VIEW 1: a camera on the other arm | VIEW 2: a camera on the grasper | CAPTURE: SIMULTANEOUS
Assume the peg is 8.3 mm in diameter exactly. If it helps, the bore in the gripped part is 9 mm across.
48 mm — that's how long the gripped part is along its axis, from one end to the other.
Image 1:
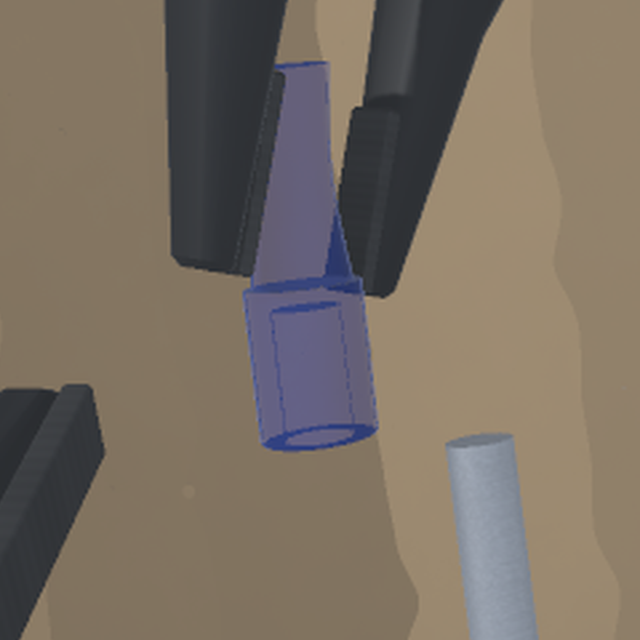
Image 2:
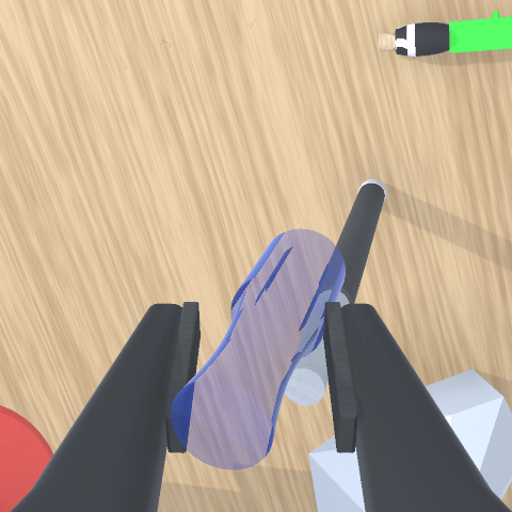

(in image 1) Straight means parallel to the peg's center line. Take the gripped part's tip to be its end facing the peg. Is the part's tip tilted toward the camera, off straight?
No.

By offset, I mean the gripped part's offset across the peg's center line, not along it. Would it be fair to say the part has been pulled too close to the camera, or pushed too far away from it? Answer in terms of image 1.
pushed

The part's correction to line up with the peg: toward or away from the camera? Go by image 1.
Toward

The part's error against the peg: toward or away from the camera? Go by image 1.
Away

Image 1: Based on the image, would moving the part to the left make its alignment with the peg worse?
Yes

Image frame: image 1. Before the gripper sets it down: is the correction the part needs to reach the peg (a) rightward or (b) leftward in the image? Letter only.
a
